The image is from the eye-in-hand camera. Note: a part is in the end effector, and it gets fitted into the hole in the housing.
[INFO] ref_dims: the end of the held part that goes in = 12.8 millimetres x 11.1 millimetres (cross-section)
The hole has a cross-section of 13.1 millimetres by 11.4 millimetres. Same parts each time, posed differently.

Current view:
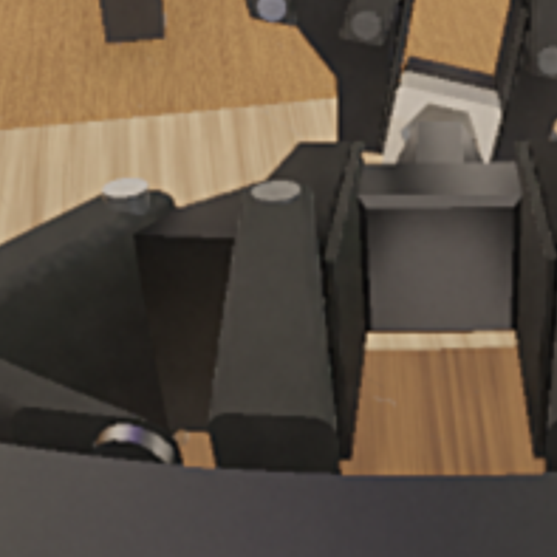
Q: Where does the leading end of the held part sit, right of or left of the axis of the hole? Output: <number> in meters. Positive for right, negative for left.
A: 0.0000
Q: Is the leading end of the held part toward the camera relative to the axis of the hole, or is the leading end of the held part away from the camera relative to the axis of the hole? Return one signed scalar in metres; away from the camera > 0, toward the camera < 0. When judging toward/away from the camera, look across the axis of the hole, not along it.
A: 0.0001
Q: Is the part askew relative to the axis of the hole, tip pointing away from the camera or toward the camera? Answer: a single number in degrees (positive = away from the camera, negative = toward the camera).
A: -2

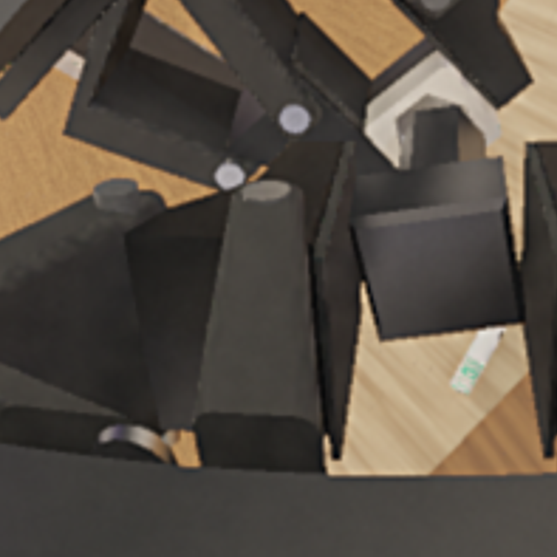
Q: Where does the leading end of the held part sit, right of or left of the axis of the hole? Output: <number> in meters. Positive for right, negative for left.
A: 0.0012
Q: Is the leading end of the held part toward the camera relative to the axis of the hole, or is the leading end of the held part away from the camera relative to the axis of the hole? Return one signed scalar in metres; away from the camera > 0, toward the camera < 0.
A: -0.0009
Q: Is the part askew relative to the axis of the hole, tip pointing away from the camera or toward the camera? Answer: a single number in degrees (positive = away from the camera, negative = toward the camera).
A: -3

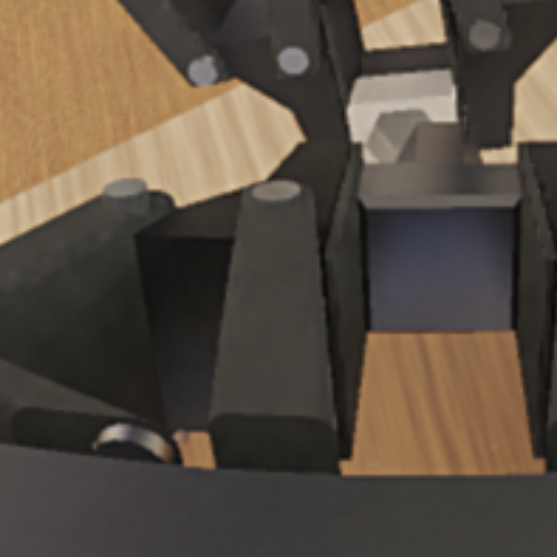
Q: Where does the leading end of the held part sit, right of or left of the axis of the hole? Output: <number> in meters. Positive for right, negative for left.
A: 0.0054
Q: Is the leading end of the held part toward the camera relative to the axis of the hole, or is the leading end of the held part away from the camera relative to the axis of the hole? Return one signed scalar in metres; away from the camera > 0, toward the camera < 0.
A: -0.0012
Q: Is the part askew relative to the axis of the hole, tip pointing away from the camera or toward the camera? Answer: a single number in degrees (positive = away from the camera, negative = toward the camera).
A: 8

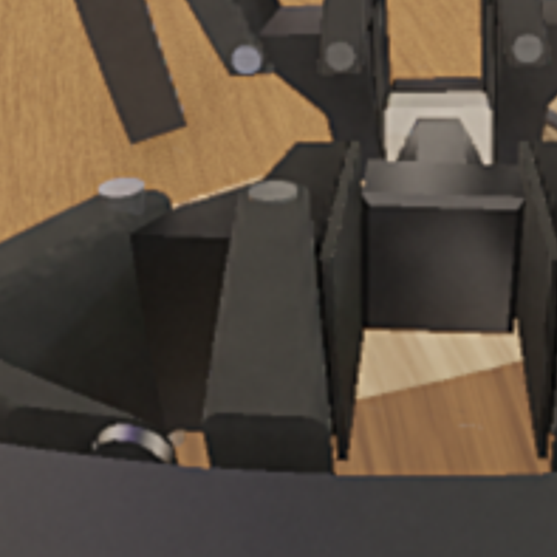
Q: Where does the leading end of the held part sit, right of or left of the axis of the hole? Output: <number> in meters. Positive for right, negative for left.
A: 0.0002
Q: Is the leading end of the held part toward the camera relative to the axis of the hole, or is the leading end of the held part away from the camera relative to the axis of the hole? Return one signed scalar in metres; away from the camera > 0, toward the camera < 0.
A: -0.0016
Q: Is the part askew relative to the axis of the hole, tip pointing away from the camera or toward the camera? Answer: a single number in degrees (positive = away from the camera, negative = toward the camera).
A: -4

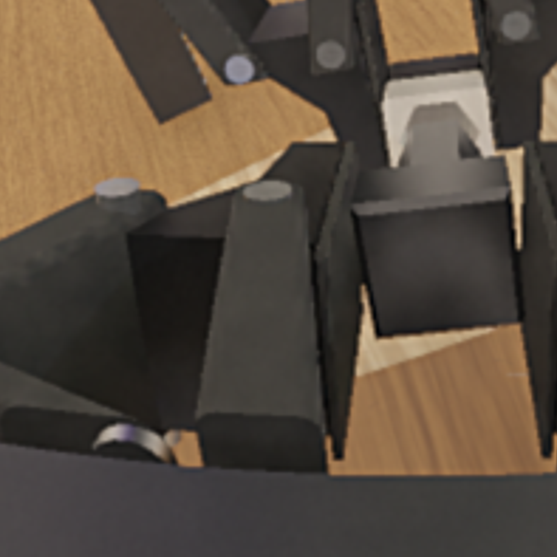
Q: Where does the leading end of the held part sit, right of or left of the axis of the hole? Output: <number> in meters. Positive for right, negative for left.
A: -0.0001
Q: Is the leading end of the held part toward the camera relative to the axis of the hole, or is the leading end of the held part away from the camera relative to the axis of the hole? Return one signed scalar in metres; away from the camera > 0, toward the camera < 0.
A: -0.0001
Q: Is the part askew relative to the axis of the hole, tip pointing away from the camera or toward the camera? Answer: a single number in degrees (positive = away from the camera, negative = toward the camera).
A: 0

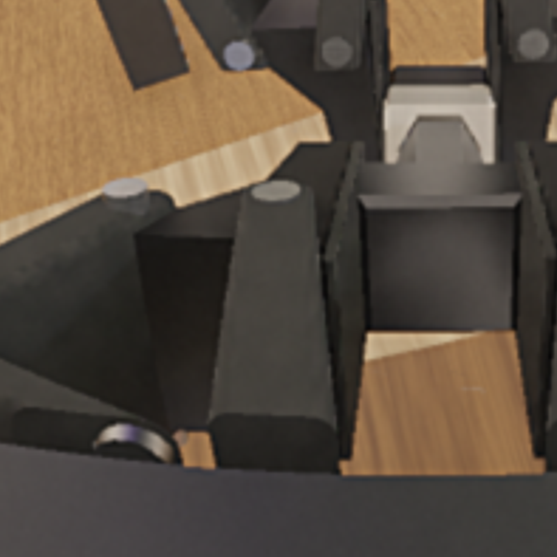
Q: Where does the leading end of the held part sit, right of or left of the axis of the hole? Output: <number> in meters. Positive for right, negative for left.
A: 0.0000
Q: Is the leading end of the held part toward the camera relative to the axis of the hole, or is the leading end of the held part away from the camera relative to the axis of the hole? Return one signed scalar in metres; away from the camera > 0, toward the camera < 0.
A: 0.0000
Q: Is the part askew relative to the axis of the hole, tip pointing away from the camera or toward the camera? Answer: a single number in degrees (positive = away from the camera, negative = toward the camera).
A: 0

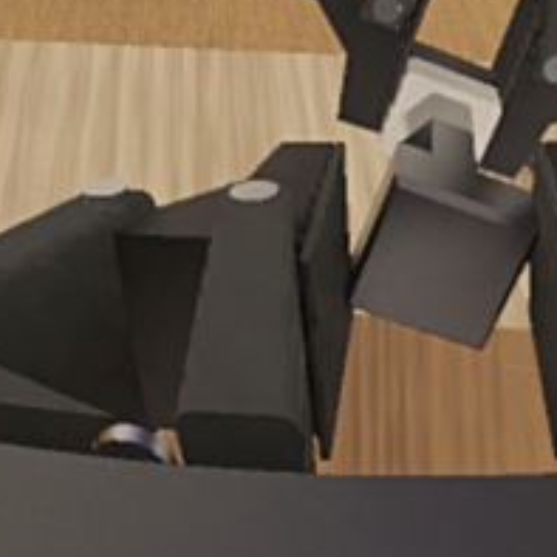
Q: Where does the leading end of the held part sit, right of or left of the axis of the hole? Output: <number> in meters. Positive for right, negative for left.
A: 0.0000
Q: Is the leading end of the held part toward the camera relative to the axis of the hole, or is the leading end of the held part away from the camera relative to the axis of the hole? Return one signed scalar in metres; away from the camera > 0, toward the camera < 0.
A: 0.0000
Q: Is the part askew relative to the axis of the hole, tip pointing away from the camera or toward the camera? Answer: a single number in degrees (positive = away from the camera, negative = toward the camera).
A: 0

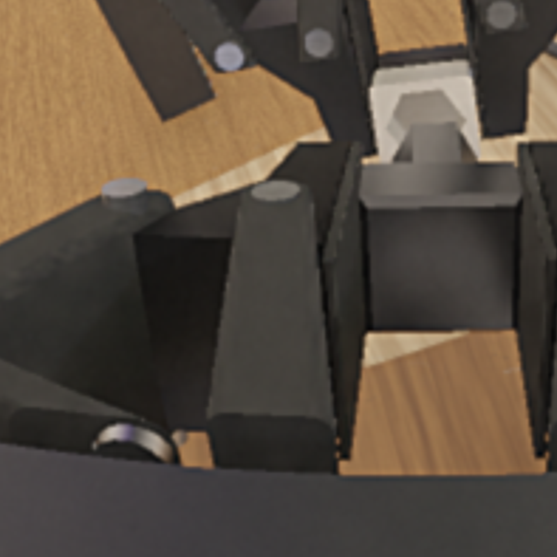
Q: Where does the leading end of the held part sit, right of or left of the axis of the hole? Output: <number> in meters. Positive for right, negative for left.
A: 0.0015
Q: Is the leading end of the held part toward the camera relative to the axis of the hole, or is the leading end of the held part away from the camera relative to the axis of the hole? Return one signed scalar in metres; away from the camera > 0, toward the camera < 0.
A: 0.0013
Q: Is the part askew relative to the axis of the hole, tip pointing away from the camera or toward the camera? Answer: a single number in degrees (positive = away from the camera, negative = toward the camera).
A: 0
